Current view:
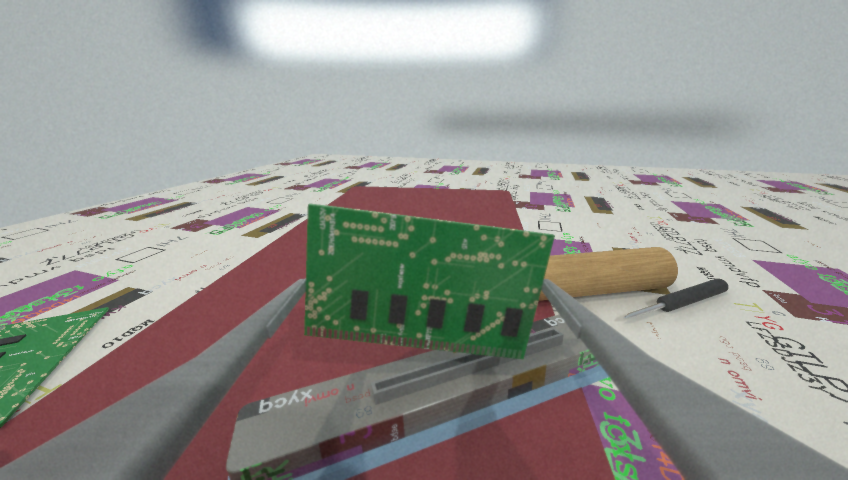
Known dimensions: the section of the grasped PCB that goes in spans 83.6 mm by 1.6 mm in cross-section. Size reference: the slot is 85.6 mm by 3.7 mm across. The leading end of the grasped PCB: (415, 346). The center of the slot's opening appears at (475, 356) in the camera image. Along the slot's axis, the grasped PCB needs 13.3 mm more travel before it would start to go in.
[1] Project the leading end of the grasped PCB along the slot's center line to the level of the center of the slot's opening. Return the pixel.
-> (417, 374)

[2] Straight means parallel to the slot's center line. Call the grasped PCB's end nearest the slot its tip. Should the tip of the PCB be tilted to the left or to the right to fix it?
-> The tip should be tilted to the right.

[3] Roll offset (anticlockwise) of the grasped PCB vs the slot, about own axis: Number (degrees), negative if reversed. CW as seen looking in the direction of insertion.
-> -21

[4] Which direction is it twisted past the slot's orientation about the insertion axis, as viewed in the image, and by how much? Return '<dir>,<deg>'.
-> clockwise,21

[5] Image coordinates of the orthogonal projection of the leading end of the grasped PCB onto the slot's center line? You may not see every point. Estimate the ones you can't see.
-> (476, 329)

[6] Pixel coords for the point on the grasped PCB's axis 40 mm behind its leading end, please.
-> (429, 247)

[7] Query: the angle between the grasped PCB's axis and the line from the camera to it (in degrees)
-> 55°

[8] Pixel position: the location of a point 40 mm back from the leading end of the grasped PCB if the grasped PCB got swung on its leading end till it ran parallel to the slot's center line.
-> (409, 248)

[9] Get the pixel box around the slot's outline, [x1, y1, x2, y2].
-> [374, 329, 559, 390]

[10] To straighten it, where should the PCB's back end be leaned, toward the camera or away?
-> It should be leaned toward the camera.

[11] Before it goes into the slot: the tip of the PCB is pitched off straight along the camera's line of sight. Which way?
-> Toward the lens

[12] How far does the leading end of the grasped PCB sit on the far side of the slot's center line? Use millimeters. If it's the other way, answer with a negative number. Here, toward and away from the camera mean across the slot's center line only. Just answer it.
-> -10.7
